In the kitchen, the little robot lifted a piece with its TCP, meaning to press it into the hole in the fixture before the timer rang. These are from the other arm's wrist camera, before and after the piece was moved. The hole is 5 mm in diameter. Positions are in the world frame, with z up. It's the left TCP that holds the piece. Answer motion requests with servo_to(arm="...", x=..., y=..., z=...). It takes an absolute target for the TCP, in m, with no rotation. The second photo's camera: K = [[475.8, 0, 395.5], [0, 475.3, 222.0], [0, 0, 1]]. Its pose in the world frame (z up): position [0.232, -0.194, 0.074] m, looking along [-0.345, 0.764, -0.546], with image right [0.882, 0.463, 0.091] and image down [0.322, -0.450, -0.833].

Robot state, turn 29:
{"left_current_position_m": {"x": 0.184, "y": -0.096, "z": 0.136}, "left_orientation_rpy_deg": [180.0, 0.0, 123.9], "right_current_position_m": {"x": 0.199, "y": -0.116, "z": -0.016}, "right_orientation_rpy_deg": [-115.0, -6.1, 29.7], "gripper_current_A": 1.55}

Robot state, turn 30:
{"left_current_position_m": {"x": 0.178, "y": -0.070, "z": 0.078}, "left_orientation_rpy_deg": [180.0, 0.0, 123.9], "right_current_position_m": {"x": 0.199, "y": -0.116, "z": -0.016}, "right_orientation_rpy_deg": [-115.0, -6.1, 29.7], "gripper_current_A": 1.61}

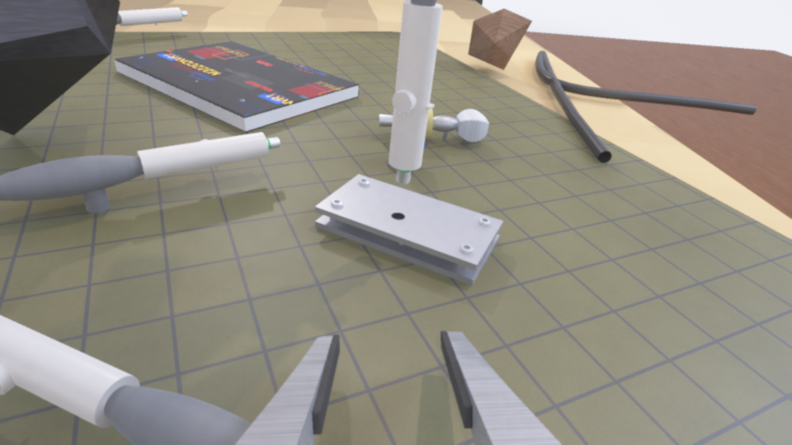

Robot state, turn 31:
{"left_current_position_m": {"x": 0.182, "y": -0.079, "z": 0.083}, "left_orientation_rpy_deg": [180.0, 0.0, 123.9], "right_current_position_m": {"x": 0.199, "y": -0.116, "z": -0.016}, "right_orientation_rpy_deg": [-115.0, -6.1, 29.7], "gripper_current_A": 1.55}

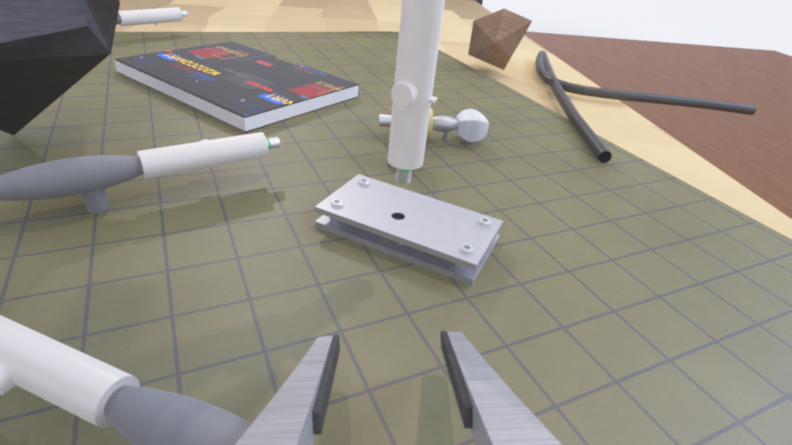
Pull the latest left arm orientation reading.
[180.0, 0.0, 123.9]
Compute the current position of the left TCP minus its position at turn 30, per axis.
{"x": 0.004, "y": -0.009, "z": 0.005}
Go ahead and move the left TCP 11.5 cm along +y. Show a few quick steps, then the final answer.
Now at {"x": 0.182, "y": -0.079, "z": 0.083}
Move by {"x": 0.000, "y": 0.115, "z": 0.000}
x: 0.182 + 0.000 = 0.182
y: -0.079 + 0.115 = 0.036
z: 0.083 + 0.000 = 0.083
Final answer: servo_to(arm="left", x=0.182, y=0.036, z=0.083)
